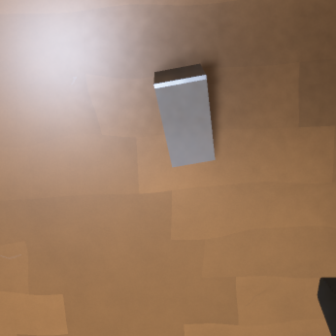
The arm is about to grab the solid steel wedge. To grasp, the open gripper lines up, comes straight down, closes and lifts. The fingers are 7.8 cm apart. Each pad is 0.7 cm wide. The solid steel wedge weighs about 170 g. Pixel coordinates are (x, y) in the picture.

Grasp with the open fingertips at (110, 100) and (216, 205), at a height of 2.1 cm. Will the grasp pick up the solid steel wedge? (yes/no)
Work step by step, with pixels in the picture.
Way in: clear.
Between the pads: nothing. They close 0.9 cm short of it.
Answer: no
